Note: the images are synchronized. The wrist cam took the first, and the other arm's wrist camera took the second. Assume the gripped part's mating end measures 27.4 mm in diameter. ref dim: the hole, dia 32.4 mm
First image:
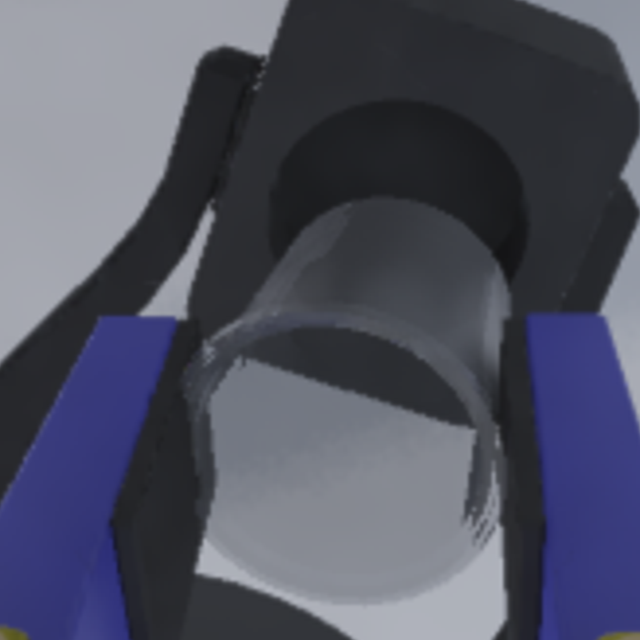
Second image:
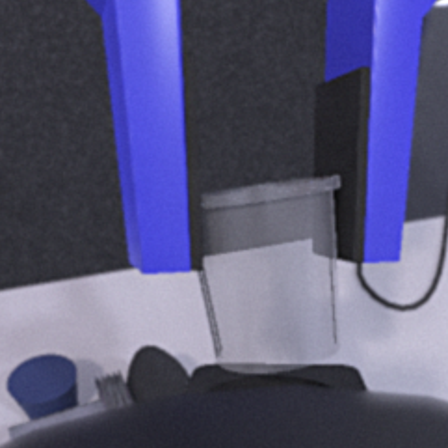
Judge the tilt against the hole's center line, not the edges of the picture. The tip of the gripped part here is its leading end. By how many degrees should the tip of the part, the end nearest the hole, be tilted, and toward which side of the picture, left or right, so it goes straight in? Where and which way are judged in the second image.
8° to the left
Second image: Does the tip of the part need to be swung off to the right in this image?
No.
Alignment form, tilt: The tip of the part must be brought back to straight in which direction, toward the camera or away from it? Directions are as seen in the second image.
The tip must be brought back 2° toward the camera.
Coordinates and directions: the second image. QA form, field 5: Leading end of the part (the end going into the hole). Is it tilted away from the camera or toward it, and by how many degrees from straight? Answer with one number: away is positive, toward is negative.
2°
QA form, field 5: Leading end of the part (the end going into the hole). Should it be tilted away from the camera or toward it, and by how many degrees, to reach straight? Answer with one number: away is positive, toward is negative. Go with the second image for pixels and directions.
-2°
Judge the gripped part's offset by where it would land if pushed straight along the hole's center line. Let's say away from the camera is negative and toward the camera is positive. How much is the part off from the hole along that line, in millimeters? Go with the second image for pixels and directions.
+5 mm
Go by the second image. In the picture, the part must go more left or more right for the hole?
More left
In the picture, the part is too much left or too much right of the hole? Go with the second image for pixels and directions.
Too much right
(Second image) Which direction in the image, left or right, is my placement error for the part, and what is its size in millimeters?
Right, 1 mm
